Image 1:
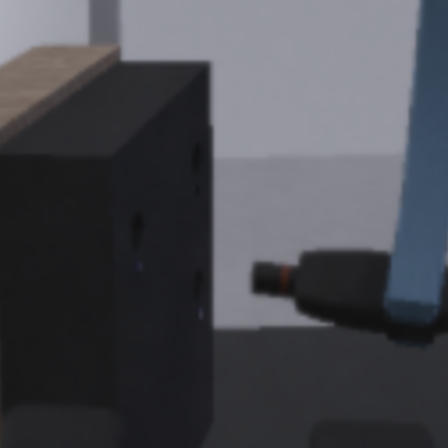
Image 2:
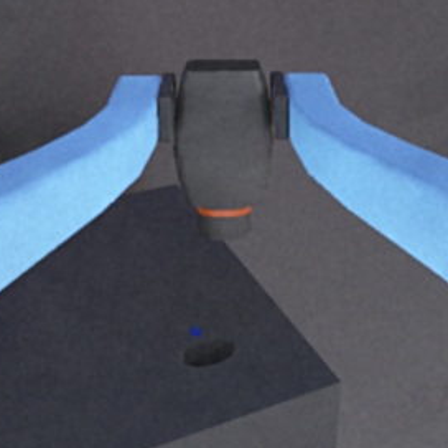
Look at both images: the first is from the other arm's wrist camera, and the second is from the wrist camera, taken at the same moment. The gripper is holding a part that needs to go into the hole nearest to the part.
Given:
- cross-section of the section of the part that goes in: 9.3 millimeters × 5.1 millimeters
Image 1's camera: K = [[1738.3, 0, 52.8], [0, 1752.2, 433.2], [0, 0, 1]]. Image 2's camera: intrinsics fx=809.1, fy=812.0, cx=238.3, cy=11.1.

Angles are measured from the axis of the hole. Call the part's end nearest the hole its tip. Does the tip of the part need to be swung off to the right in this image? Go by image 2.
No.
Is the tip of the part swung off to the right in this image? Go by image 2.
Yes.
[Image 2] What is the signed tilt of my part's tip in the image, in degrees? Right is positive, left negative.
2°
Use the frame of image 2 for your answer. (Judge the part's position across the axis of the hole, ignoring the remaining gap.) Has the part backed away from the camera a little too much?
Yes
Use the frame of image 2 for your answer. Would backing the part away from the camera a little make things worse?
Yes
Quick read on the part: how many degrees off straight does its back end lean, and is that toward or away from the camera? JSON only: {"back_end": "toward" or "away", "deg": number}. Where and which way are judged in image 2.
{"back_end": "away", "deg": 5}
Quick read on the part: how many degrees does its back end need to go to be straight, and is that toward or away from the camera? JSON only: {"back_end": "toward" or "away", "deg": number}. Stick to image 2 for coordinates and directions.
{"back_end": "toward", "deg": 5}
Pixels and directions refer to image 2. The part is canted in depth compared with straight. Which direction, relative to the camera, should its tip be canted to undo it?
Away from the camera
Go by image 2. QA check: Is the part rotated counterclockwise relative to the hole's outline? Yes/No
No
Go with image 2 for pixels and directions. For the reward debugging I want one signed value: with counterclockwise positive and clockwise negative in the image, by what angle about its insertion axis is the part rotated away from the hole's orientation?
-26°
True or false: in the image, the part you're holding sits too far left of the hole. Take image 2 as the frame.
False
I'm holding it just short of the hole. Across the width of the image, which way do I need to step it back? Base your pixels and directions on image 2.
To the left.
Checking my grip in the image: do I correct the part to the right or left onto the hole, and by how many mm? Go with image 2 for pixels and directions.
Left, 2 mm
